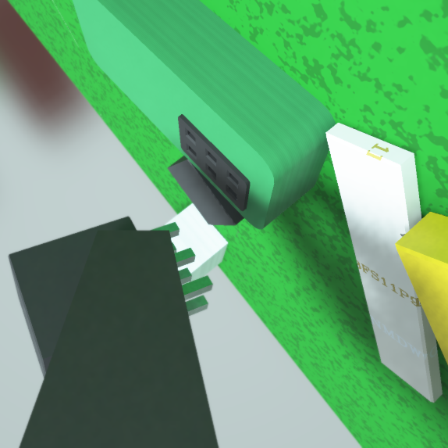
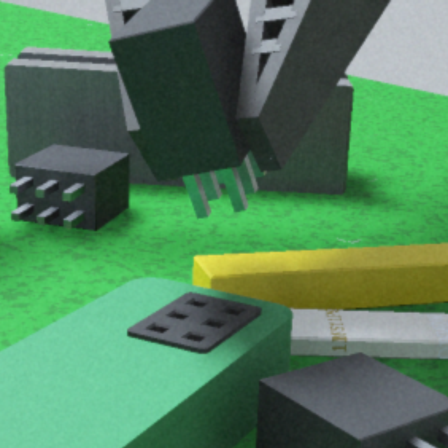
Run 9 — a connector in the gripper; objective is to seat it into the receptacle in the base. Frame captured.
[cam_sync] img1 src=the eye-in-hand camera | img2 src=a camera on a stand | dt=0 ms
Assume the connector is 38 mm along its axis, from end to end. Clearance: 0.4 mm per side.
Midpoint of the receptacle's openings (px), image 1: (210, 164)
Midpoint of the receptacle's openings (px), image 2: (196, 318)
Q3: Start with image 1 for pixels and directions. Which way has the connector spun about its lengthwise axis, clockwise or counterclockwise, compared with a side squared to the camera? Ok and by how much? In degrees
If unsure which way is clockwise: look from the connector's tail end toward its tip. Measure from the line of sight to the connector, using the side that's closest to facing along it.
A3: Counterclockwise, 29.4 deg
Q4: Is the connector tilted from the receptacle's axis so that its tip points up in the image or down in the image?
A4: Down
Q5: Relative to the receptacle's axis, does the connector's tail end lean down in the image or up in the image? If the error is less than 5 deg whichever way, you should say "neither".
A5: Up
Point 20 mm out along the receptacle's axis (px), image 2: (199, 221)
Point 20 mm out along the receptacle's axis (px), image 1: (149, 211)
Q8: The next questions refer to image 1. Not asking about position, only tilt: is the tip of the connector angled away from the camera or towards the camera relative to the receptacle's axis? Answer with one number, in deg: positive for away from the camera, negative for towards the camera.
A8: +10.1
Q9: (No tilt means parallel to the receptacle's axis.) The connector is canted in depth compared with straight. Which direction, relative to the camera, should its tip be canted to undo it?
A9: Toward the camera
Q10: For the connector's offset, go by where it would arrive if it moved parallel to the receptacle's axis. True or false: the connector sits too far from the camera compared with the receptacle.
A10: False
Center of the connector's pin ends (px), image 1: (190, 264)
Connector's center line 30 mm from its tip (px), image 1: (66, 310)
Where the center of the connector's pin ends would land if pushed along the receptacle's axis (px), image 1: (257, 209)
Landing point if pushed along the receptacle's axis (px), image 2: (229, 291)
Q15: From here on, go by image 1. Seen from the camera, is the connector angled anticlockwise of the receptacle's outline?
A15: Yes
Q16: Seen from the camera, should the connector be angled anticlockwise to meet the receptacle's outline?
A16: No
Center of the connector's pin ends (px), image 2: (233, 194)
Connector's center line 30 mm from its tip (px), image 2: (185, 52)
